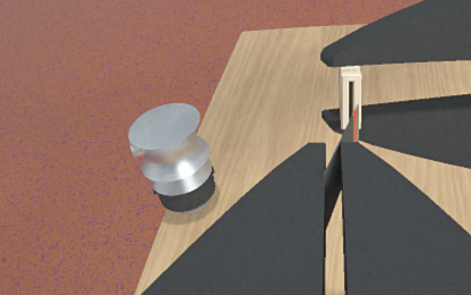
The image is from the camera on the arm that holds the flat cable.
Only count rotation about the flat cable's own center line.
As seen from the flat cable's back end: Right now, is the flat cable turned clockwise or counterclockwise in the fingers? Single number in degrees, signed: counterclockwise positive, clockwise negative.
0
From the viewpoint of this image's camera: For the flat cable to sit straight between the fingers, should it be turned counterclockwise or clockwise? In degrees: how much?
0°
